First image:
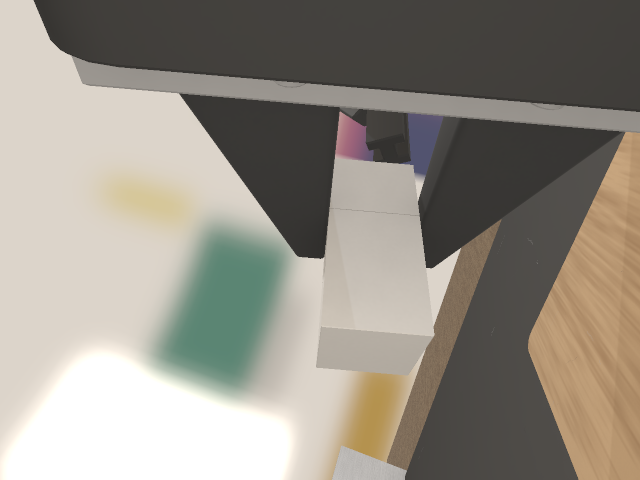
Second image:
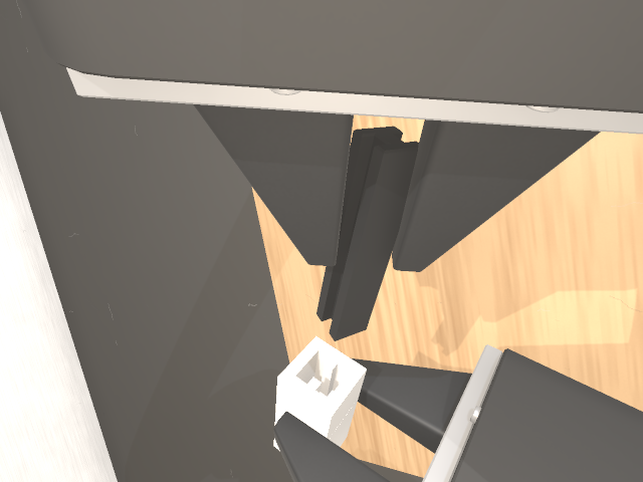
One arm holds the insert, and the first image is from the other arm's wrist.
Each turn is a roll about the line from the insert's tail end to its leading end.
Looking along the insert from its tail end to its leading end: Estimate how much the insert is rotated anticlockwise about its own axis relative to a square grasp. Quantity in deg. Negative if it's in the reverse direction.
31
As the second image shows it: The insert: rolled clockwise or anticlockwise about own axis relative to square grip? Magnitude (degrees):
Anticlockwise, 31°
